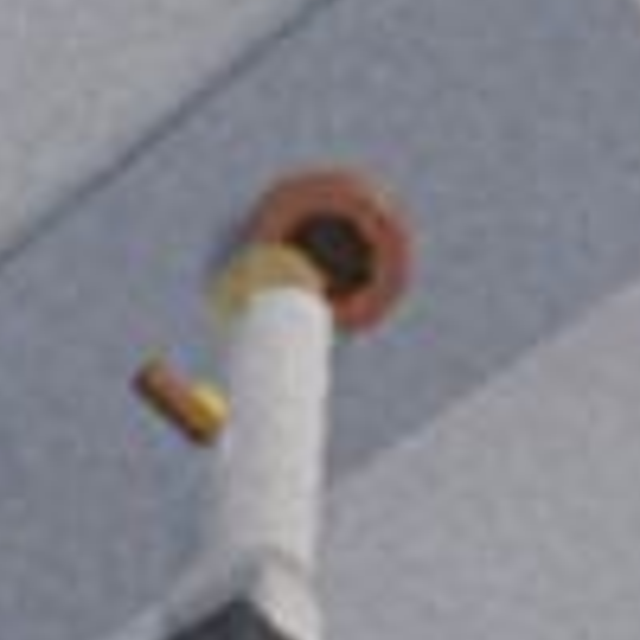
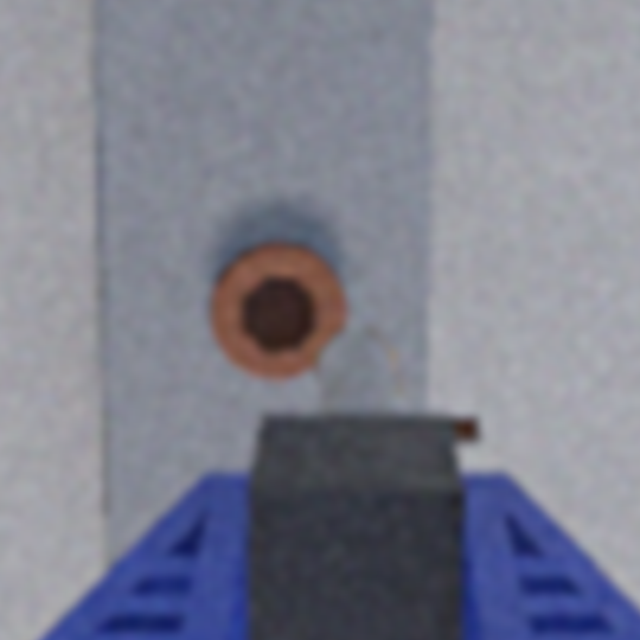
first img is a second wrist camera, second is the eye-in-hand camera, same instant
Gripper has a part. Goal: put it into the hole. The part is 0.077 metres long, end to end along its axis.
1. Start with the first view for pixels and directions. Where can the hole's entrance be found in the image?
(324, 260)
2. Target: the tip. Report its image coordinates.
(270, 288)
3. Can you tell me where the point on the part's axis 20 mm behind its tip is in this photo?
(255, 420)
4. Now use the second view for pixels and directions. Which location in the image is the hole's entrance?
(280, 313)
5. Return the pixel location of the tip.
(356, 368)
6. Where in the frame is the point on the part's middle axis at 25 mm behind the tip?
(356, 426)
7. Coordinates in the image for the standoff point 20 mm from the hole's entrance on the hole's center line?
(308, 357)
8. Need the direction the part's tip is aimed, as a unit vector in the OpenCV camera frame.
[0.00, -0.17, 0.99]
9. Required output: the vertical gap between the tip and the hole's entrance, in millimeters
20.5
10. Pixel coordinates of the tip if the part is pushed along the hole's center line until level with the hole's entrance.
(323, 323)
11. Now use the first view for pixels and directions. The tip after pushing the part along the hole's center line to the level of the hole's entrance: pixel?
(302, 211)
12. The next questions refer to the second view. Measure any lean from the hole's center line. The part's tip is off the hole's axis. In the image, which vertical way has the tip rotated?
Down
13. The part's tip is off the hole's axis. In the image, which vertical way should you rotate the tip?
Up
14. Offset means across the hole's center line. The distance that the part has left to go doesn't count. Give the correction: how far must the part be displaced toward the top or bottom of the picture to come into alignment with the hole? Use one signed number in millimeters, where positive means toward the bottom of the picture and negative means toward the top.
-1.5 mm
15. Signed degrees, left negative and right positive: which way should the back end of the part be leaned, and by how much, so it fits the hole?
+11°
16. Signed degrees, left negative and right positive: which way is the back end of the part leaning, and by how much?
-11°
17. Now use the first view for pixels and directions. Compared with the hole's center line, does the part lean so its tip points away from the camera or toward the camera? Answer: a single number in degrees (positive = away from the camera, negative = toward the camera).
-8
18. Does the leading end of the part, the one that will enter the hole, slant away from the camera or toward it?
toward
